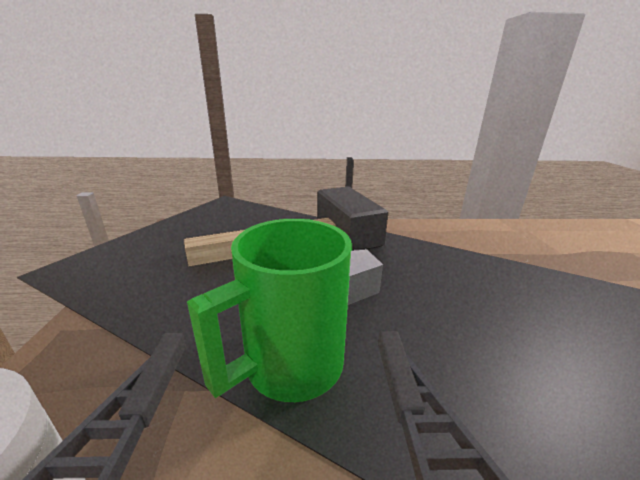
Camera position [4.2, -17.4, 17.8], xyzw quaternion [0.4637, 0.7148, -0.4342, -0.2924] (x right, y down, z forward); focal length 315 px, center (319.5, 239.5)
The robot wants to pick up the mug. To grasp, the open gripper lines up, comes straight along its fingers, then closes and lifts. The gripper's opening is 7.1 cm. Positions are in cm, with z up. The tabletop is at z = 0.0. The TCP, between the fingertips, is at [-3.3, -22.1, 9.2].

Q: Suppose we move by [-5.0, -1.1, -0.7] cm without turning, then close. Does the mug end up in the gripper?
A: No.

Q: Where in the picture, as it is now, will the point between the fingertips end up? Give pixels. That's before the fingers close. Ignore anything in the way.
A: [311, 277]
